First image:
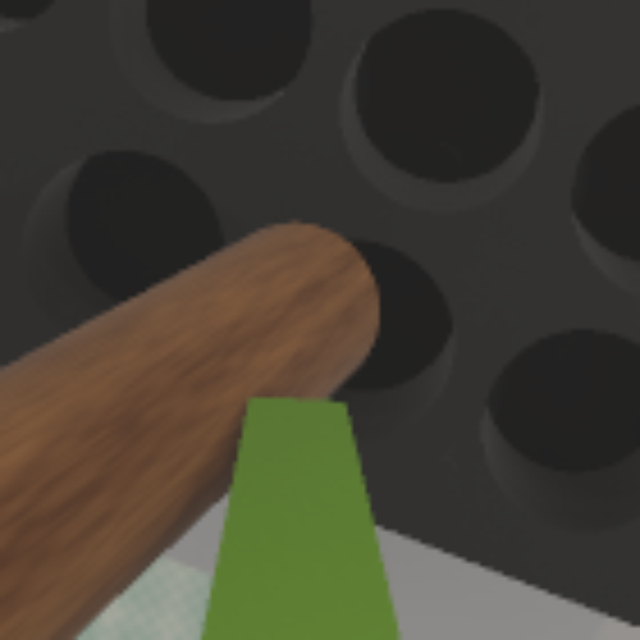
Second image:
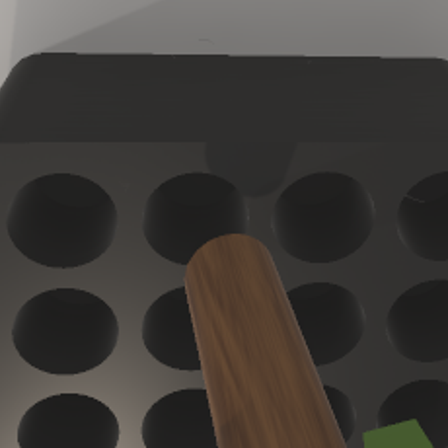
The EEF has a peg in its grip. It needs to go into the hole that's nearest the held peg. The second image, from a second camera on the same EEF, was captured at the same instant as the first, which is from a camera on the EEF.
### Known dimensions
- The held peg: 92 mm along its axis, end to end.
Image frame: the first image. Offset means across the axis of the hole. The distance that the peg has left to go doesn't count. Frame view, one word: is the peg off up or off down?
up
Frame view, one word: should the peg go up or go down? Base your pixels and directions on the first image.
down
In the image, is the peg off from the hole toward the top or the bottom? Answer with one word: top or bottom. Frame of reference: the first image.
top
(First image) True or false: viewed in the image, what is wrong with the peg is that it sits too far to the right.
False
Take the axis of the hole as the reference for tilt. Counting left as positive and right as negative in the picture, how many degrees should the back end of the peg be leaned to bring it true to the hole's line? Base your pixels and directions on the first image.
-9.0°
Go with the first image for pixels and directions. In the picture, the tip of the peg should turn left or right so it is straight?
left
